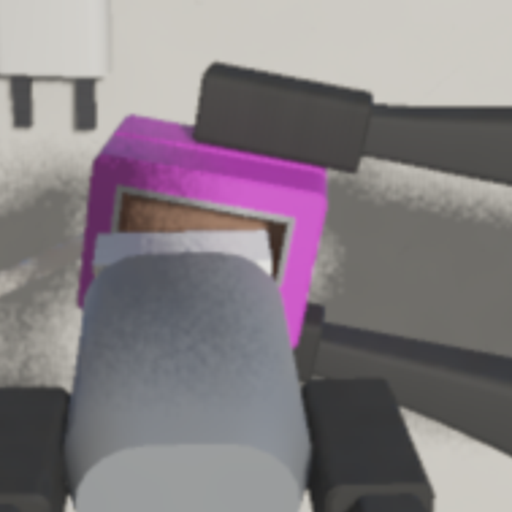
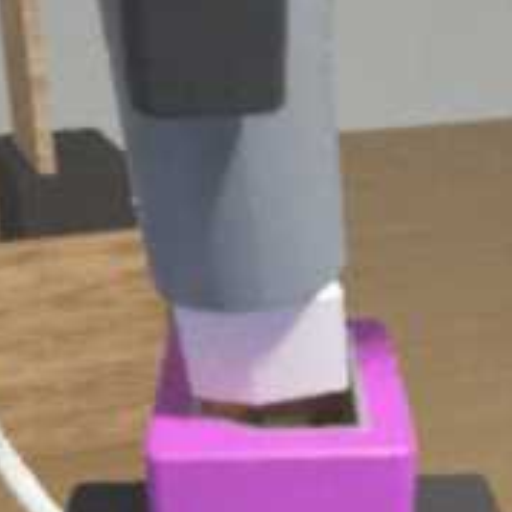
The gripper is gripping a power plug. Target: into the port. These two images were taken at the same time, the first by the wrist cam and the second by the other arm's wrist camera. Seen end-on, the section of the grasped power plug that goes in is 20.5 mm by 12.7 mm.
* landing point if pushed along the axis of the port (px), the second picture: (254, 372)
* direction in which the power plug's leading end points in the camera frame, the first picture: [-0.04, -0.55, 0.83]
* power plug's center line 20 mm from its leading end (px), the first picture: (184, 360)
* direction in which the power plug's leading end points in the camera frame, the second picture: [0.09, 0.79, 0.61]
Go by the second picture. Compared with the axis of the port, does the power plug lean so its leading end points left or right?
right
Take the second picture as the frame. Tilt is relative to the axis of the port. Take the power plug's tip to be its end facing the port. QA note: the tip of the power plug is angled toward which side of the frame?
Right
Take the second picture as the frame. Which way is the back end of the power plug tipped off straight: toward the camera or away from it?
The back end is tipped toward the camera.
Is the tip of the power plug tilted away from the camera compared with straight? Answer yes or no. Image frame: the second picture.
yes
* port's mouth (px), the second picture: (278, 377)
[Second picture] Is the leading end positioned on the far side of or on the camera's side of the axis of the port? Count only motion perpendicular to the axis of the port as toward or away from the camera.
far side
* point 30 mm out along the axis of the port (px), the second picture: (269, 15)
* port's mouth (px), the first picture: (197, 256)
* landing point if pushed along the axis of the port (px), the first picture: (185, 270)
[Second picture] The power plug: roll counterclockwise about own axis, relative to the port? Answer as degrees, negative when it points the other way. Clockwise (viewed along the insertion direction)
+9
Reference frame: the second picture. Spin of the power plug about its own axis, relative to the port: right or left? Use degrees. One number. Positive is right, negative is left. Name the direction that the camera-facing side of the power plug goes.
+9
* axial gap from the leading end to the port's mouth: 2.8 mm
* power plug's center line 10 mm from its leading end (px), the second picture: (240, 239)
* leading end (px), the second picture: (253, 343)
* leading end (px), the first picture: (182, 278)
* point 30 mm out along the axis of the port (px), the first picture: (166, 355)
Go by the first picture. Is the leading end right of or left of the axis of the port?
left
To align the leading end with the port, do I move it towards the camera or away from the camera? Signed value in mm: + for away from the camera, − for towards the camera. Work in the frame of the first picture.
-2.3
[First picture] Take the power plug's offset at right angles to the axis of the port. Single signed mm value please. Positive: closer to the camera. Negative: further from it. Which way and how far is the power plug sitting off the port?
-2.3
